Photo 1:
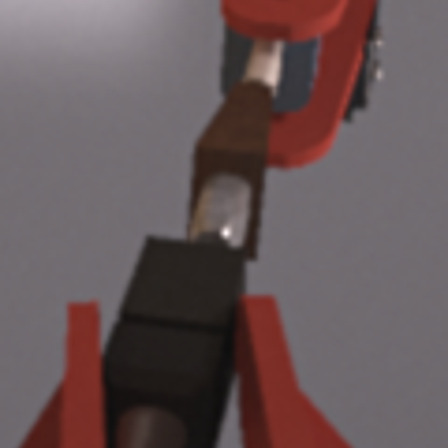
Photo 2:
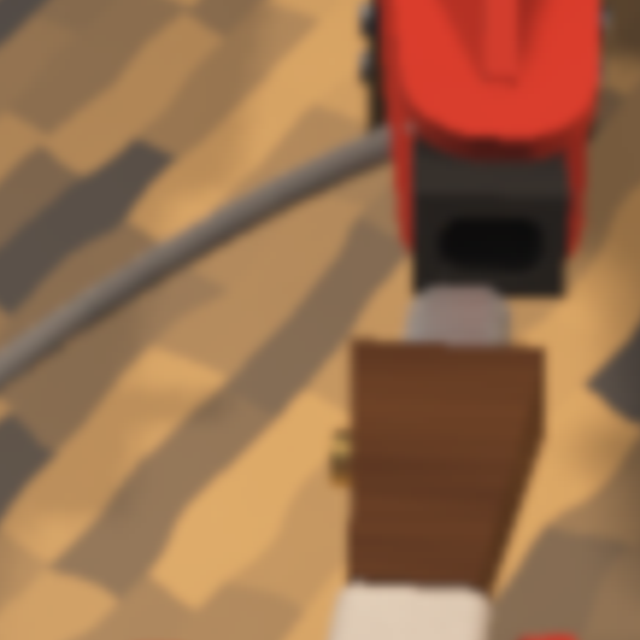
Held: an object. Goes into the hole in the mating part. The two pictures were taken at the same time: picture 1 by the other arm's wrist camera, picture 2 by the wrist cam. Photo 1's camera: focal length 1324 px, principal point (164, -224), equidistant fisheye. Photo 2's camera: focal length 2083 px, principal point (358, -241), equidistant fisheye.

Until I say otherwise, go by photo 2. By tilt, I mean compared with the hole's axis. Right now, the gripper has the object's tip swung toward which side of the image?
Right

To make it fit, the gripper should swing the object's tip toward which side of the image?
Left

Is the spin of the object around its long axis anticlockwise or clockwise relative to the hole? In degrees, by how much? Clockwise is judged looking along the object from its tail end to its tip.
Anticlockwise, 2.4°
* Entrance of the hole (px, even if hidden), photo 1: (196, 291)
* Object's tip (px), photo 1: (211, 255)
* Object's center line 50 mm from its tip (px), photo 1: (258, 91)
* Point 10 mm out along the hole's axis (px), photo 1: (211, 241)
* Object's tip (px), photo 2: (461, 307)
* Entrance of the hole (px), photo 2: (490, 247)
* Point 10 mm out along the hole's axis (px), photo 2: (494, 301)
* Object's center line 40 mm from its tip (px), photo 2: (416, 585)
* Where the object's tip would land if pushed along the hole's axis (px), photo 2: (459, 248)
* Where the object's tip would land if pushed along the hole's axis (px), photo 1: (194, 310)

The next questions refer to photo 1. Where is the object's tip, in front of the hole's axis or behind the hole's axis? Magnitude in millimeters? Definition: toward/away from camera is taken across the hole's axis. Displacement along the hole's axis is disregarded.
Behind, 3.0 mm
